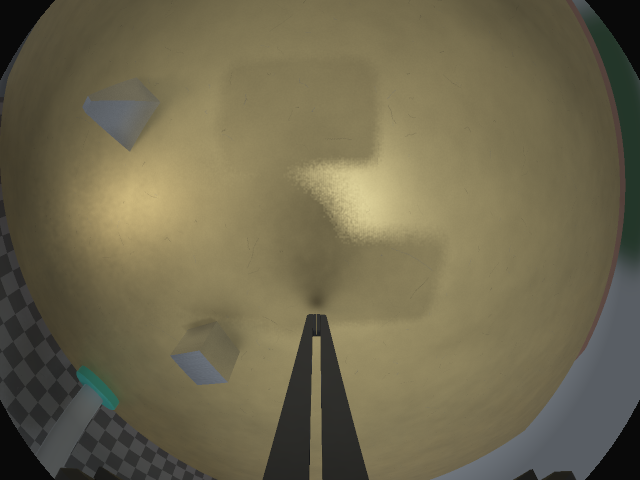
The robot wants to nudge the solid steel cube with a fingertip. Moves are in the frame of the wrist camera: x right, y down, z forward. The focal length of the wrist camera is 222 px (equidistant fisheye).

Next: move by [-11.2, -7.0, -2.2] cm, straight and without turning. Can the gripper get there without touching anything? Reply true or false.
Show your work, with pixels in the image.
Path of the gripper's tip: [316, 316] to [125, 192]
Height above the table: 0.5 cm to 0.5 cm
Nothing is in the way.
Answer: true
